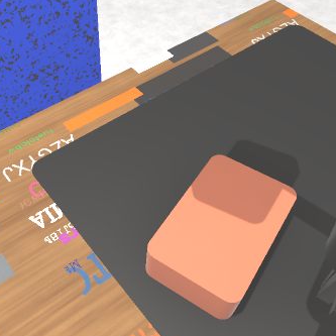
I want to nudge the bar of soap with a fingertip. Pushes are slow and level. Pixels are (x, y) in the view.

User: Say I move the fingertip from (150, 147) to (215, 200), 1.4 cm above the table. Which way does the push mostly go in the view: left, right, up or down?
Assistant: right

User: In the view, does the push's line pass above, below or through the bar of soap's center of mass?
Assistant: Above it

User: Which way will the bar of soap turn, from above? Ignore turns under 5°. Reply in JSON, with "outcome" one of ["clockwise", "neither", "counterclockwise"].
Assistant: {"outcome": "clockwise"}
